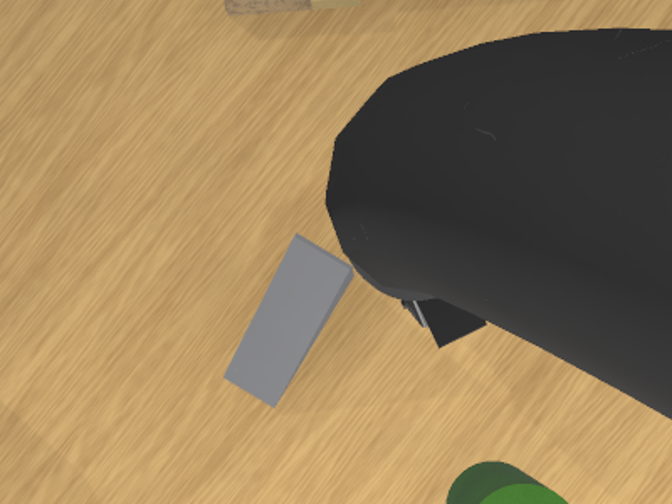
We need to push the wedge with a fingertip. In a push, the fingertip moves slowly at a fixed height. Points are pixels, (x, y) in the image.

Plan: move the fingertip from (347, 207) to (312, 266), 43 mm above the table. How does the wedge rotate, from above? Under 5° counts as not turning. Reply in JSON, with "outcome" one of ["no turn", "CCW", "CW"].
{"outcome": "no turn"}
